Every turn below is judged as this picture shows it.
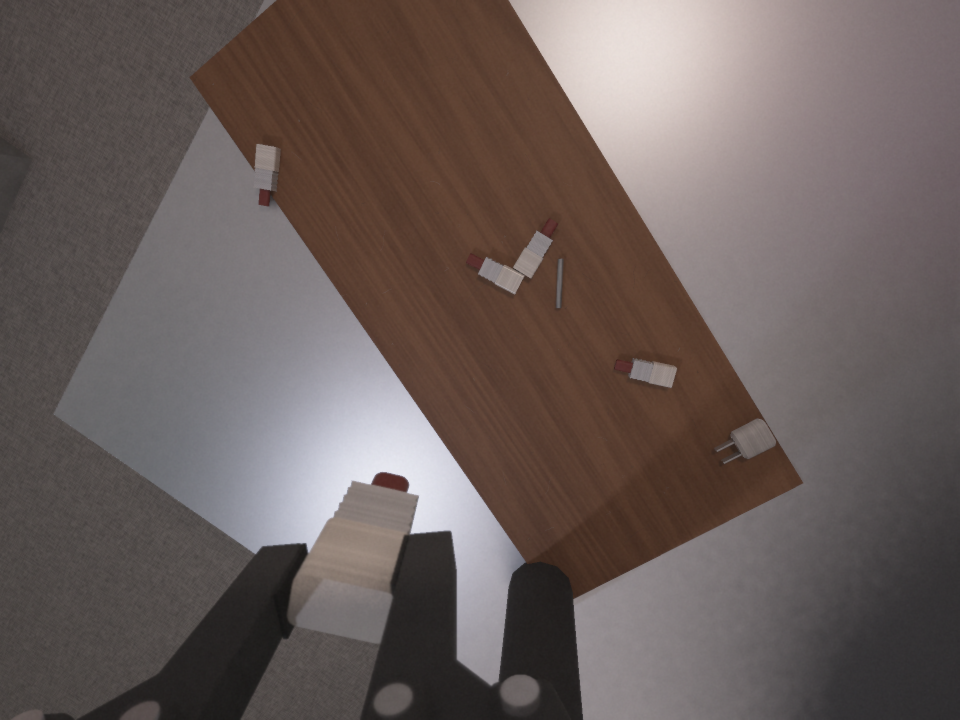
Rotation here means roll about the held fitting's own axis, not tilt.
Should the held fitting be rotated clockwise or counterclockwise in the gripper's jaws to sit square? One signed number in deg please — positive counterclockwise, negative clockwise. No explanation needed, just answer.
19
